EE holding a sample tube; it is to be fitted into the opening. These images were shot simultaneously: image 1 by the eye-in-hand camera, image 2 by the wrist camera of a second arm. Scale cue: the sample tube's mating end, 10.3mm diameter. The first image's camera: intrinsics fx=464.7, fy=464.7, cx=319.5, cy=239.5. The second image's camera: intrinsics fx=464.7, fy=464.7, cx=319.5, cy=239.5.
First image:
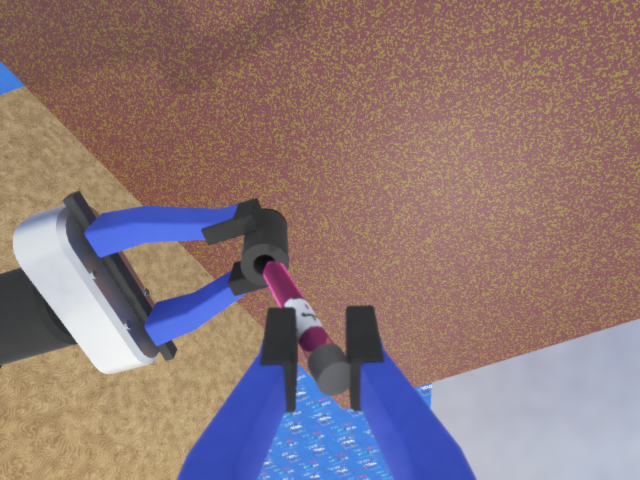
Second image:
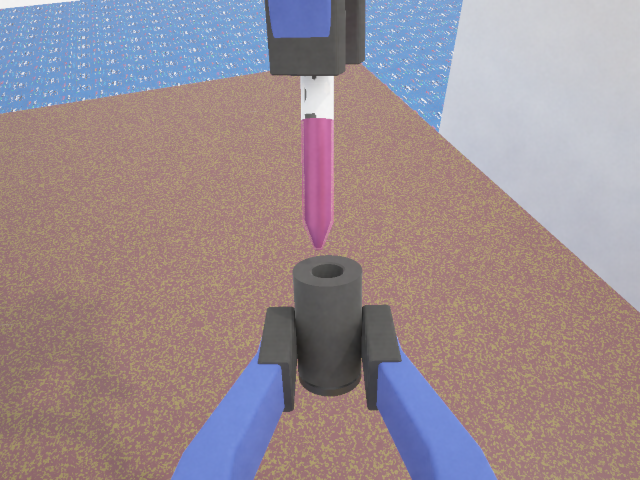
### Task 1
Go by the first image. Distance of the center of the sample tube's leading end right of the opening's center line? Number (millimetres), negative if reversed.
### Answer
2.2
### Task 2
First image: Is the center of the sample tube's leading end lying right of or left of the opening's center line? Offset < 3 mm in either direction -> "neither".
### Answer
neither
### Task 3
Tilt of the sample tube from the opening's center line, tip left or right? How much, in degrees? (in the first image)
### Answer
Left, 14°
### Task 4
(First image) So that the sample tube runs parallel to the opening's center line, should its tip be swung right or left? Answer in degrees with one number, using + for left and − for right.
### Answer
-14
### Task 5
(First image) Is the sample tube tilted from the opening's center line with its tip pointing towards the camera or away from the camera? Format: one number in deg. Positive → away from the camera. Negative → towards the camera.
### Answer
5
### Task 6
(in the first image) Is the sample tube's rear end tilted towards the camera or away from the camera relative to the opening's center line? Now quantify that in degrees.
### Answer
Towards, 5°
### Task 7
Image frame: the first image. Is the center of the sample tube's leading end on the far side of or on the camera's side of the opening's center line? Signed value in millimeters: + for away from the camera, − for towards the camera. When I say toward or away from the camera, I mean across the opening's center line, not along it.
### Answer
-4.1
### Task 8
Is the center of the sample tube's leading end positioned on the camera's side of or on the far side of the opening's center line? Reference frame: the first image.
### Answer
Camera's side
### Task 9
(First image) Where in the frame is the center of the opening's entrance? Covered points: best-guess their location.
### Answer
[264, 265]
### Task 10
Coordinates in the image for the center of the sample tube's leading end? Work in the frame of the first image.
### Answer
[269, 263]
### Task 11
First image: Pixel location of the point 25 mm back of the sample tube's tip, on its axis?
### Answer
[284, 288]
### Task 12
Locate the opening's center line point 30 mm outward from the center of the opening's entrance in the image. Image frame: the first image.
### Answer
[263, 300]
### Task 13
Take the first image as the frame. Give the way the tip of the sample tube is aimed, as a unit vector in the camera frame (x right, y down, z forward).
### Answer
[-0.33, -0.37, 0.87]
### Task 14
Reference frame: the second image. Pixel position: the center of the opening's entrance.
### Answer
[327, 269]
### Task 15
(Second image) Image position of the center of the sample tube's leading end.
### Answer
[318, 249]
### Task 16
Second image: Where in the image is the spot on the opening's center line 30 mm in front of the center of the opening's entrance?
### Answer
[325, 181]
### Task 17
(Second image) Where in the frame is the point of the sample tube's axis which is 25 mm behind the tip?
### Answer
[317, 173]
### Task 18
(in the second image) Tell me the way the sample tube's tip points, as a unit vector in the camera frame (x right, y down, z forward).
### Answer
[0.01, 0.99, 0.13]
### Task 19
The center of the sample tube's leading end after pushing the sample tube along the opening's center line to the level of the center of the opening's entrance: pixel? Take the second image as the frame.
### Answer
[318, 265]
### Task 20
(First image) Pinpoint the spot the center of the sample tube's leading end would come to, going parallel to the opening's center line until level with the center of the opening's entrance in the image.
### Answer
[269, 257]
